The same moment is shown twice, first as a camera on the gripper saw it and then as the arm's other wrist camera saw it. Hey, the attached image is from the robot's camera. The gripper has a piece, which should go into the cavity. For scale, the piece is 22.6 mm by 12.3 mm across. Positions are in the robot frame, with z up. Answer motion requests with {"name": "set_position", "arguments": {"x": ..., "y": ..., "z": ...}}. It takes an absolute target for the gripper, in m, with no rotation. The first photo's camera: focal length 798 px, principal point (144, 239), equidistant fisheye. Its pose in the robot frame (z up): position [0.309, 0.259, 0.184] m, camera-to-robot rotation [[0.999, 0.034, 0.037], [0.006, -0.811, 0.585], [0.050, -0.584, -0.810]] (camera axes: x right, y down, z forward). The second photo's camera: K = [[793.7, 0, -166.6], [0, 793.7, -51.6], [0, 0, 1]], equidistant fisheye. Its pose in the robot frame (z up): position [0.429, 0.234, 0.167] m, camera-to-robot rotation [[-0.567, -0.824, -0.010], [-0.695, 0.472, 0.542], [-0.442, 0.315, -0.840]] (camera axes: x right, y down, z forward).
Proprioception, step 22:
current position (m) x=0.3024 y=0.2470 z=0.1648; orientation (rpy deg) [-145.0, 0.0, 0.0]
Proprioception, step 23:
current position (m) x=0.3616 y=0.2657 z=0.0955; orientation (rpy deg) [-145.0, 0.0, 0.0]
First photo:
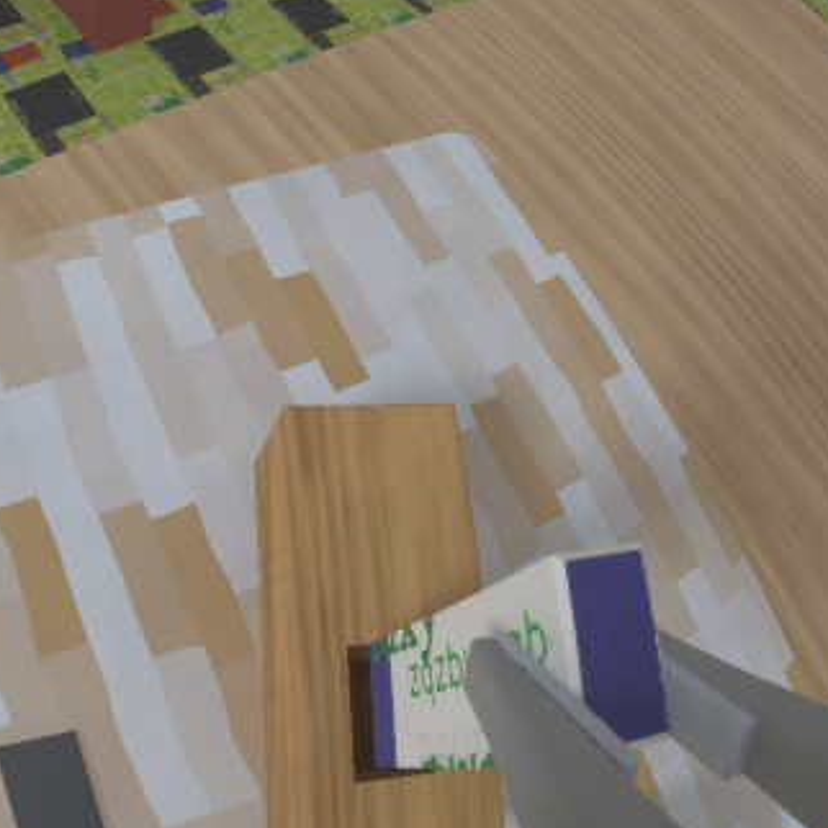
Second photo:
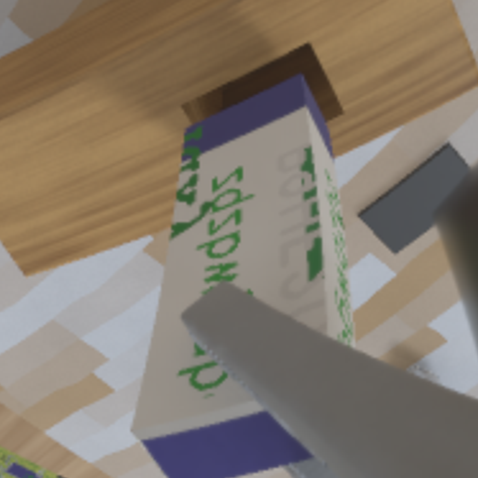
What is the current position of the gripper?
x=0.3616 y=0.2657 z=0.0955
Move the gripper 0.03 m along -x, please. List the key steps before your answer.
Now at x=0.3616 y=0.2657 z=0.0955
Move by x=-0.0300 y=0.0000 z=0.0000
x: 0.3616 - 0.0300 = 0.3316
y: 0.2657 + 0.0000 = 0.2657
z: 0.0955 + 0.0000 = 0.0955
Answer: {"name": "set_position", "arguments": {"x": 0.3316, "y": 0.2657, "z": 0.0955}}
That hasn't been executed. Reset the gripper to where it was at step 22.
{"name": "set_position", "arguments": {"x": 0.3024, "y": 0.2470, "z": 0.1648}}
